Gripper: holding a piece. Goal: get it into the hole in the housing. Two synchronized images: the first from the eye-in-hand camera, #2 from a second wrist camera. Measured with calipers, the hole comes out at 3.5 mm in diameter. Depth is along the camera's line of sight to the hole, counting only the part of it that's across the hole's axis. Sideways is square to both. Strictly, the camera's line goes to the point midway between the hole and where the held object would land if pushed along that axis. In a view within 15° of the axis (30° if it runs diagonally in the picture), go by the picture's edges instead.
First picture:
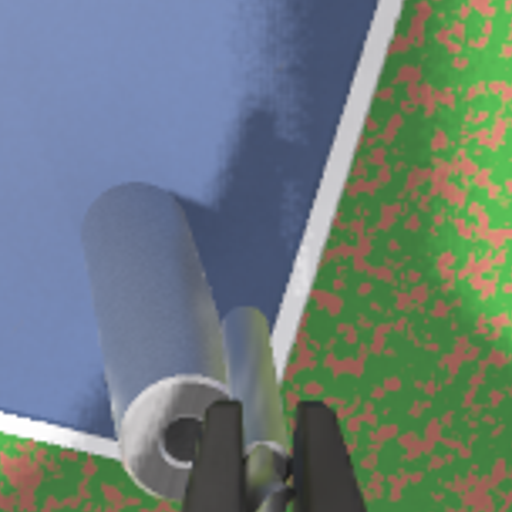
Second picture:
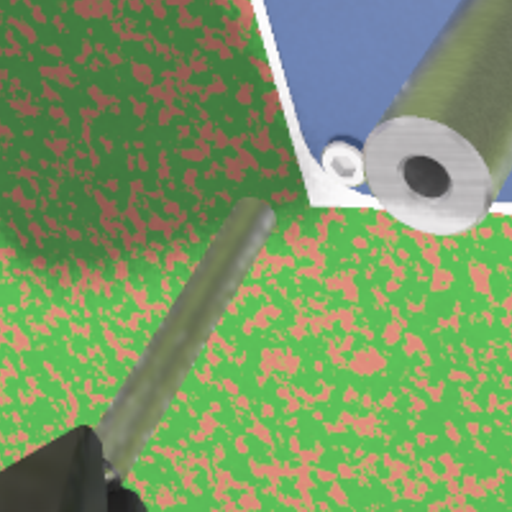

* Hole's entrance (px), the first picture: (187, 441)
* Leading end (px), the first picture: (244, 327)
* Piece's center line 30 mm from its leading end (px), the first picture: (268, 499)
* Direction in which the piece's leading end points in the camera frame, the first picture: [0.00, -0.23, 0.97]
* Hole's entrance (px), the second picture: (424, 179)
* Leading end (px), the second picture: (257, 212)
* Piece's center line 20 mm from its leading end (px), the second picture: (134, 413)
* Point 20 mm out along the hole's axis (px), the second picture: (314, 358)
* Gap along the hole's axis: 5.2 mm
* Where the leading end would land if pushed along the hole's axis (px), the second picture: (286, 172)
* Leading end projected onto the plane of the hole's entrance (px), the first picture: (235, 301)
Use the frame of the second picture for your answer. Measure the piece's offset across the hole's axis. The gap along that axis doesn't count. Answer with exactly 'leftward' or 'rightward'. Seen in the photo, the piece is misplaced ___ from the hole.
leftward
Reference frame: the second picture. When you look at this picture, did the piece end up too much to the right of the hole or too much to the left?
left
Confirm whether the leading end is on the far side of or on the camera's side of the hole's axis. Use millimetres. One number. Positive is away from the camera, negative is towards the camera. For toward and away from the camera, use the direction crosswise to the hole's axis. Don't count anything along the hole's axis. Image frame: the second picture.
7.1
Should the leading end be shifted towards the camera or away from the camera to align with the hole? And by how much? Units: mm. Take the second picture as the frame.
Towards, 7.1 mm
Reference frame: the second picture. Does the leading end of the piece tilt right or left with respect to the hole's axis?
Left
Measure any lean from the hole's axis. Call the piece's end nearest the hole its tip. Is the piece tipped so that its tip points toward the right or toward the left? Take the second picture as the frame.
Its tip points toward the left.
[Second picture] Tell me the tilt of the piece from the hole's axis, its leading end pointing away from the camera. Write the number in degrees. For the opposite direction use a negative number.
-3.2
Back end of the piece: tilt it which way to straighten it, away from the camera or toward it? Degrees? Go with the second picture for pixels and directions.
Toward the camera, 3.2°
